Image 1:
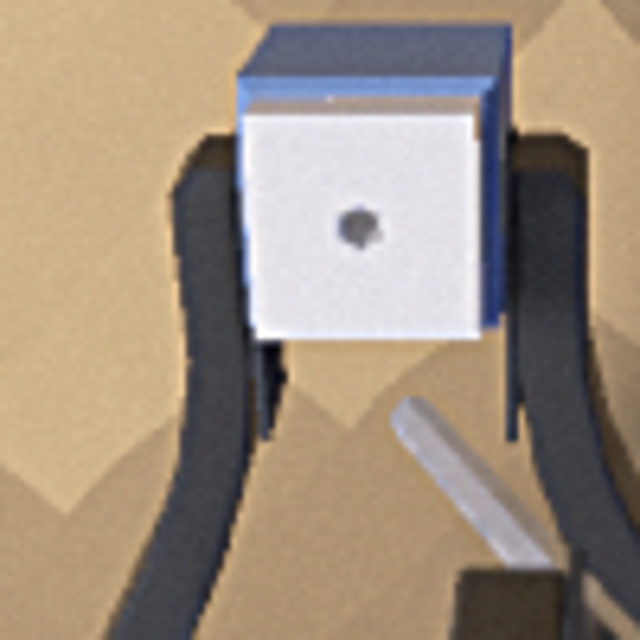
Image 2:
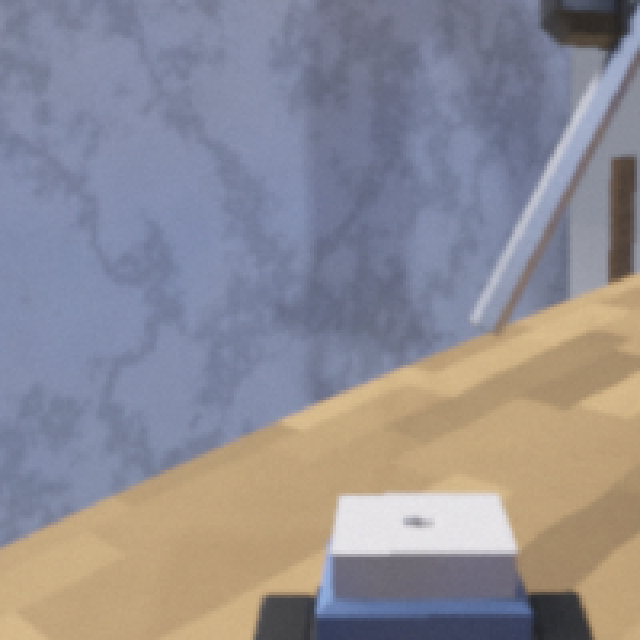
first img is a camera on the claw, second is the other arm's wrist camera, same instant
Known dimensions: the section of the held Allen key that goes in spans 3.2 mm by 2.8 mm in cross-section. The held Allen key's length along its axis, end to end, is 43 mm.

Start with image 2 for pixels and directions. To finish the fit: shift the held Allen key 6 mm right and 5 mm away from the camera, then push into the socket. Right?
Not yet. That move goes the wrong way. Swing the held Allen key's rear end 26° left, pivoting on its leading end. Roll it 17° clockwise, as seen from its rear end. Shift the held Allen key 6 mm left and 5 mm away from the camera. Then guide it straight in.
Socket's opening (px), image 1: (361, 229)
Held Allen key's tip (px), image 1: (410, 415)
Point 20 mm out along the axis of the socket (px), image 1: (325, 333)
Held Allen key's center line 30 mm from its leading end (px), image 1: (601, 631)
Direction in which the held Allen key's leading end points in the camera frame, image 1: [-0.45, -0.41, 0.79]
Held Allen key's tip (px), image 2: (484, 329)
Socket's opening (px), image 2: (421, 521)
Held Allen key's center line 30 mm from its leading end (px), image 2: (630, 46)
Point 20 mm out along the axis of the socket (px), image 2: (421, 327)
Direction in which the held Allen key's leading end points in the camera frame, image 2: [-0.44, 0.85, 0.30]
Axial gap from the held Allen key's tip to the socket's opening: 21 mm
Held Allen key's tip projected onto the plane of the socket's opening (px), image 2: (480, 539)
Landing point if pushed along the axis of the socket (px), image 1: (436, 299)
